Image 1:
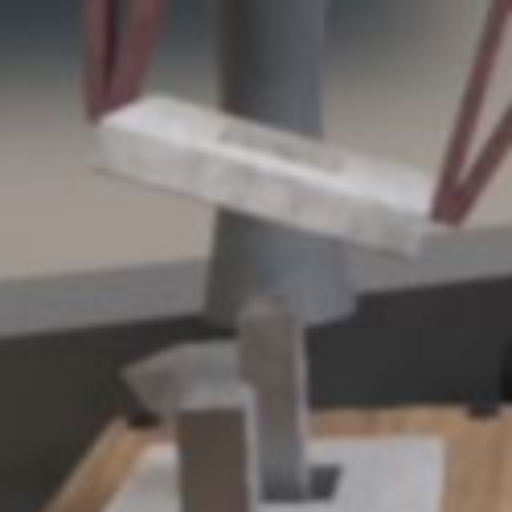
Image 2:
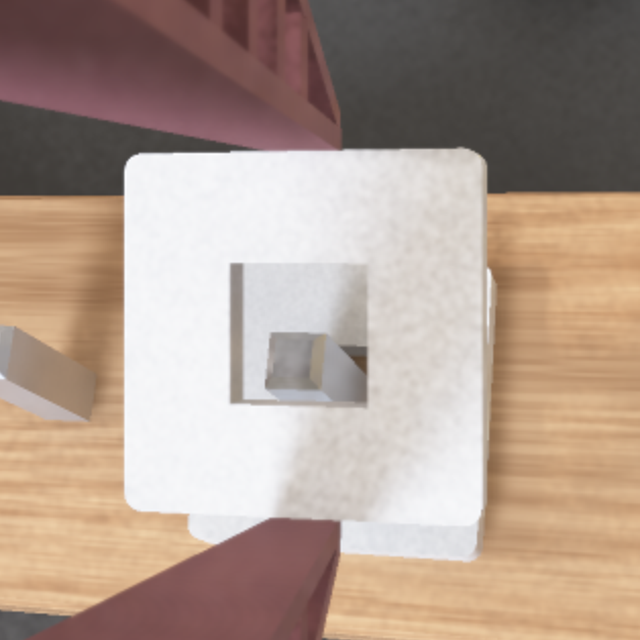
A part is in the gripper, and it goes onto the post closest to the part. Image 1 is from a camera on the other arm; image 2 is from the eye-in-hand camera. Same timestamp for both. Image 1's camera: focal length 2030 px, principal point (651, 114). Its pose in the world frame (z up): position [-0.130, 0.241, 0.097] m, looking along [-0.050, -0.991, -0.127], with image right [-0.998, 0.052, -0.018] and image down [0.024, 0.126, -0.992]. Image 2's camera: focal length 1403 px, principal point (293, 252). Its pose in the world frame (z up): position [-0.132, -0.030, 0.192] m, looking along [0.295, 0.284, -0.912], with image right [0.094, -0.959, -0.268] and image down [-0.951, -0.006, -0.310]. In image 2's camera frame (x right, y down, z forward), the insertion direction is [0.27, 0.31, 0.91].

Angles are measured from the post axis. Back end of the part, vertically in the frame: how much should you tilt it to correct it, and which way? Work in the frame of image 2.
18°, up
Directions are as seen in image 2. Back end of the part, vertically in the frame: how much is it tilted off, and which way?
18°, down
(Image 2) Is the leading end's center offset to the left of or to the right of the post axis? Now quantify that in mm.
5.0 mm right
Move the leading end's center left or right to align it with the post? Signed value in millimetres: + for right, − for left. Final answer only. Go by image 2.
-5.0
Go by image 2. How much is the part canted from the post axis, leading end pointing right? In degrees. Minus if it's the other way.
-1
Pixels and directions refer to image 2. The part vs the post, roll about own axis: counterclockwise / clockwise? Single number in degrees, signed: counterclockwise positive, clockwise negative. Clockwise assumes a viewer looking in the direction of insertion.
1
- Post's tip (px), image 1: (269, 300)
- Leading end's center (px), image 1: (269, 194)
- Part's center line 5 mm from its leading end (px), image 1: (282, 153)
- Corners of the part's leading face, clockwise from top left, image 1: (84, 168), (144, 135), (426, 217), (414, 262)
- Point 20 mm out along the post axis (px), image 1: (261, 125)
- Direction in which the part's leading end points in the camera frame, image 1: [-0.29, 0.96, 0.06]
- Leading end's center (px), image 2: (309, 331)
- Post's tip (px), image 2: (292, 358)
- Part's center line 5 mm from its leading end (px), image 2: (298, 334)
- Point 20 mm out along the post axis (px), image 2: (237, 308)
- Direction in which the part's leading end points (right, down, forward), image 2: [0.24, 0.00, 0.97]
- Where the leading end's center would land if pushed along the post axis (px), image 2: (336, 358)
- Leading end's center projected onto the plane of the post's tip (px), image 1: (274, 290)
